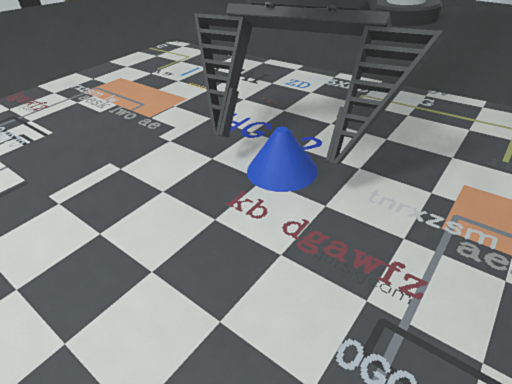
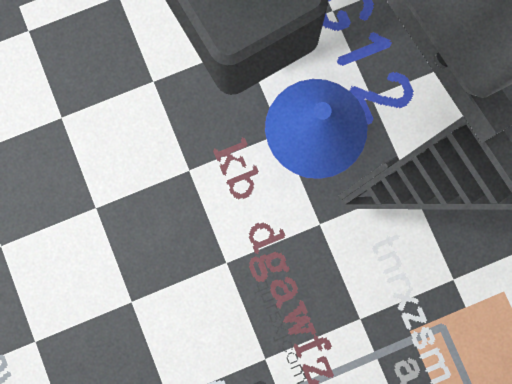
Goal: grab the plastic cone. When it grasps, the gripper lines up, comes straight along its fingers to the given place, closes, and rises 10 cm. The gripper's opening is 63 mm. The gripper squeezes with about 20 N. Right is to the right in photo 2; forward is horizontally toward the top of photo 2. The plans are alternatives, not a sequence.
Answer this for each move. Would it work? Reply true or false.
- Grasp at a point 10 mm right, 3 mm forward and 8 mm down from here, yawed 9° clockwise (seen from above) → false
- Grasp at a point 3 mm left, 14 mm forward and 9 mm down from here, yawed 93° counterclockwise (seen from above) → false
